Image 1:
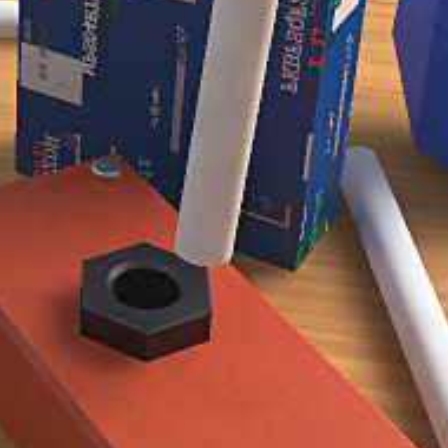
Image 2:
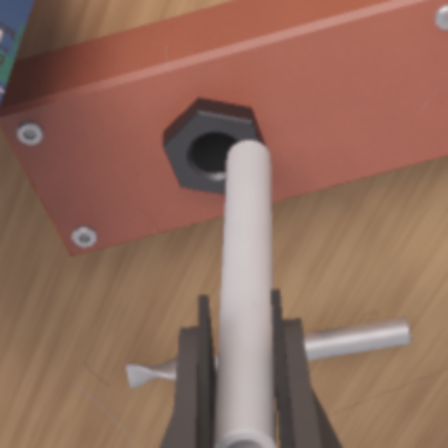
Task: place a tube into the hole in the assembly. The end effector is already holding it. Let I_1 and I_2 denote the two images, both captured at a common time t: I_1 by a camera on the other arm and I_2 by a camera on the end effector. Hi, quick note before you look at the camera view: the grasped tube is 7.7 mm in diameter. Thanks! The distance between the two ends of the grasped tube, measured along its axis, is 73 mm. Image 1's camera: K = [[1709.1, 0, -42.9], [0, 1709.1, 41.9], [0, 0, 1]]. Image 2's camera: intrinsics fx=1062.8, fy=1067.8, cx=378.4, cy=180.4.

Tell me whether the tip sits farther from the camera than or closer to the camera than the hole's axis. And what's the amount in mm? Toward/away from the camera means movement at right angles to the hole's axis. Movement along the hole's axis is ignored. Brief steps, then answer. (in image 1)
Image 1: tip at [202, 249], hole at [145, 284]
Image 2: tip at [249, 159], hole at [215, 155]
Let g be the gap along the axis, d the offset away from image 1's camera, and s the offset to the right in image 1
s ≈ 7.3 mm
In image 1 it looks 5.2 mm out along the axis: 0.78 g + 0.62 d - 0.01 s = 5.2
In image 2 it looks 6.0 mm across the axis (right is positive): -0.96 d + 0.28 s = 6.0
Solving: g = 10.0 mm, d = -4.1 mm
Final answer: closer, 4.1 mm

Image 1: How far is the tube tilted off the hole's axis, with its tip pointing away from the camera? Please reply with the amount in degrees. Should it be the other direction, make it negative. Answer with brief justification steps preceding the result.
Tip at [202, 249]
30 mm back along its center line: [236, 54]
If it were straight, that would be at [220, 58]
The difference has a component of 6.0 px farther from the camera
At about 4.06 px/mm, that's 6.0 / 4.06 = 1.5 mm
Its rear end leans asin(1.5 / 30) = 3° that way, so its tip points closer to the camera
Final answer: -3

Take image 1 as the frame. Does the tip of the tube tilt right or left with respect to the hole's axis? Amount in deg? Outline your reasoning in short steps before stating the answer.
Tip at [202, 249]
30 mm back along its center line: [236, 54]
If it were straight, that would be at [220, 58]
The difference has a component of 15.9 px right
At about 8.07 px/mm, that's 15.9 / 8.07 = 2.0 mm
Its rear end leans asin(2.0 / 30) = 4° that way, so its tip points left
Final answer: left, 4 degrees
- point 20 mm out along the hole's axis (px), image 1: [154, 166]
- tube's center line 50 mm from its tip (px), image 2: [246, 334]
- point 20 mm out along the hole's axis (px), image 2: [215, 219]
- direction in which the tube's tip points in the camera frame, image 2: [-0.10, -0.51, 0.86]
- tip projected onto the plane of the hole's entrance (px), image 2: [248, 130]
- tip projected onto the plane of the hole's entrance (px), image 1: [197, 308]

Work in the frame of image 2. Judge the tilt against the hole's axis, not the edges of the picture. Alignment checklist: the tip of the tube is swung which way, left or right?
right

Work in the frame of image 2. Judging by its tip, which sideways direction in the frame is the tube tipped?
Right
